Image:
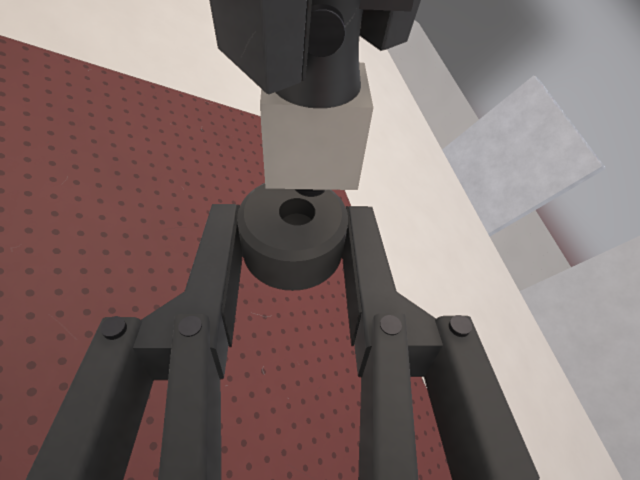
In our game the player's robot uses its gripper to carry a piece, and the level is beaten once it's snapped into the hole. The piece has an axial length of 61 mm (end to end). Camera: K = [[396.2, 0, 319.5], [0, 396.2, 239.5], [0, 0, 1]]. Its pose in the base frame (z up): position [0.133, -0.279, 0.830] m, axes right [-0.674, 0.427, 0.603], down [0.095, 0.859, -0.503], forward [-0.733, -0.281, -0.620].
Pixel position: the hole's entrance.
[297, 211]
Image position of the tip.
[310, 184]
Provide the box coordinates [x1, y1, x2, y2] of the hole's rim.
[278, 198, 315, 225]
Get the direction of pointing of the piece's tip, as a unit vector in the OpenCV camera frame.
[-0.06, 0.61, 0.79]
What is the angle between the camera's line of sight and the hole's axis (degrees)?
42
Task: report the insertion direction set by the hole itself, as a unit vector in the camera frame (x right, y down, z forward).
[-0.06, 0.61, 0.79]
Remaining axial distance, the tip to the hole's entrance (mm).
8.0 mm
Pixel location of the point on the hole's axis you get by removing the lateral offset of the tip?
[297, 189]
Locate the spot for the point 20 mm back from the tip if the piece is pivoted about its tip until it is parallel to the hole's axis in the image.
[314, 116]
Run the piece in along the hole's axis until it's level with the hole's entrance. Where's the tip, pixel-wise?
[309, 206]
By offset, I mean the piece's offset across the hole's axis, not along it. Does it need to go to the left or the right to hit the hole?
left
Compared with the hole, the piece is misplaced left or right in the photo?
Right
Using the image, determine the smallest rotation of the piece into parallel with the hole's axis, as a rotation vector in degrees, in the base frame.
[0, 0, 0]
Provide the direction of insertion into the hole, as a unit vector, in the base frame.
[-0.48, 0.28, -0.83]
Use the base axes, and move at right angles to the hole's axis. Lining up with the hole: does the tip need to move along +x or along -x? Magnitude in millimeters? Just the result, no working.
3.2 mm +x
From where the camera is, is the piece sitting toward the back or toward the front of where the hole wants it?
back
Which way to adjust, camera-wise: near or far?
Near.
